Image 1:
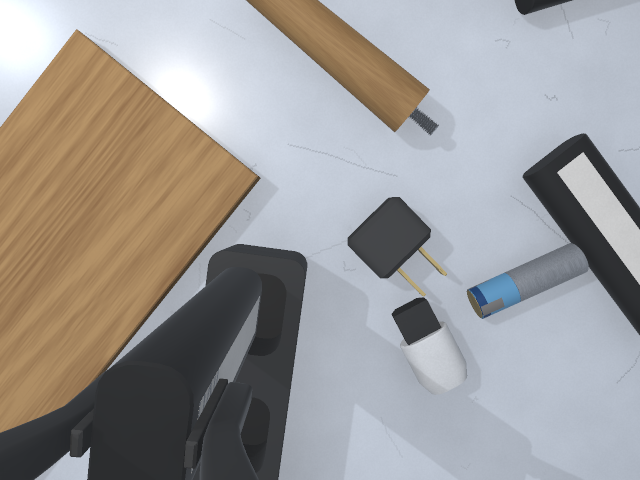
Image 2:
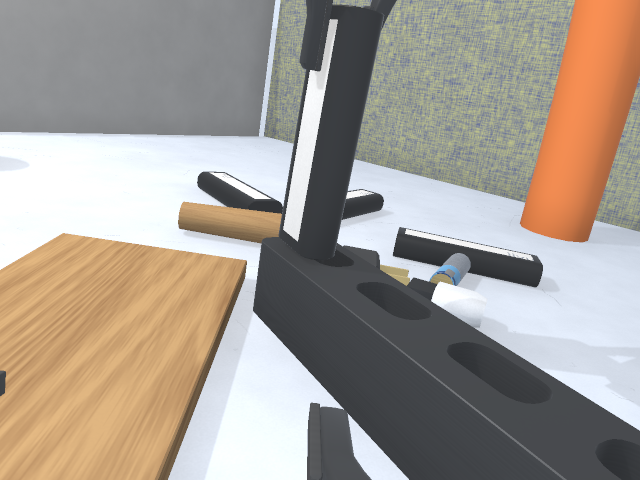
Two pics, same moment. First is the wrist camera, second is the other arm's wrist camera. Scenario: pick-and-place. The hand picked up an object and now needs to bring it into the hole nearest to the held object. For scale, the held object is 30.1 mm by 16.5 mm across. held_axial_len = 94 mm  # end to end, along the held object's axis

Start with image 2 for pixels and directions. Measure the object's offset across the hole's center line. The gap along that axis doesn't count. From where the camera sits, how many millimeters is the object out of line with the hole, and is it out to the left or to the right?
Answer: 8.5 mm, to the left
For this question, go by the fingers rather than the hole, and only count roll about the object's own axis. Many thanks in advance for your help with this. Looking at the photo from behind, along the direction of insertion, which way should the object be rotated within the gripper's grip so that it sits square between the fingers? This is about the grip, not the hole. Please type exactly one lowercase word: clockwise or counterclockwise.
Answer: counterclockwise
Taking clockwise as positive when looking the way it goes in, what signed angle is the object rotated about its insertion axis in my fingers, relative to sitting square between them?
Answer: 2°
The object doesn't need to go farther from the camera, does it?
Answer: Yes, it does.
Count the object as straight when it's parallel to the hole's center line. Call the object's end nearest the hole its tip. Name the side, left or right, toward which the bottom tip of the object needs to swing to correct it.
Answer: right
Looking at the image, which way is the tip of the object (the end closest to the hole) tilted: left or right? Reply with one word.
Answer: left
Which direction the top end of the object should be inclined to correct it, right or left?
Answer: It should be inclined to the left.
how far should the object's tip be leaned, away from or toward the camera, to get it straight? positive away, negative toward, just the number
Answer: -2°
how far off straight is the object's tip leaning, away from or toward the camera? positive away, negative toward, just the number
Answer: +2°
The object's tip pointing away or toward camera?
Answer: away
